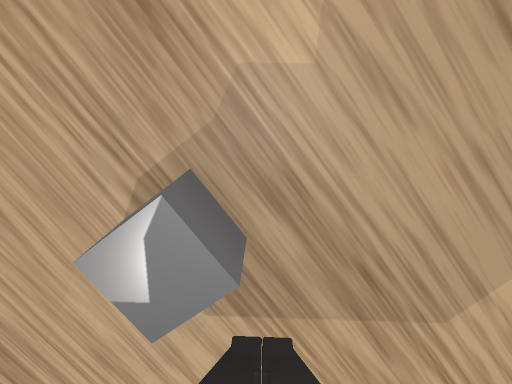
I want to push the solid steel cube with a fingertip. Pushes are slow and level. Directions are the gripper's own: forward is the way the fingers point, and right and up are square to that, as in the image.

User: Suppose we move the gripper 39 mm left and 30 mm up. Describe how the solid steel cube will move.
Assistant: It slides, and turns clockwise by about 40° (seen from above).

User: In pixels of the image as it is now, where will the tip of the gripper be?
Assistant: [150, 267]

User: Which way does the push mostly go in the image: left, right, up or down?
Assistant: left

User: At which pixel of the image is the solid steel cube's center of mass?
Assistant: [172, 248]
